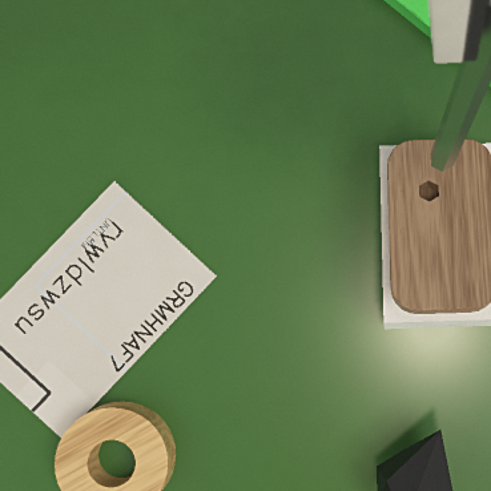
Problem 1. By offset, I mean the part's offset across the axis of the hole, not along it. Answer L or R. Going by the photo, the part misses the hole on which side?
R
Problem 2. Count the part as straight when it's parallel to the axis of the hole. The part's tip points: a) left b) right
a
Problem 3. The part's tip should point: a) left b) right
b
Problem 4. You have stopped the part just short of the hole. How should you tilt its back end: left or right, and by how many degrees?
Left, 3°
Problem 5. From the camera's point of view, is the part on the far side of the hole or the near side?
The near side
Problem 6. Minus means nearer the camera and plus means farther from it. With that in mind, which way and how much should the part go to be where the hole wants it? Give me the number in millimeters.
+7.6 mm
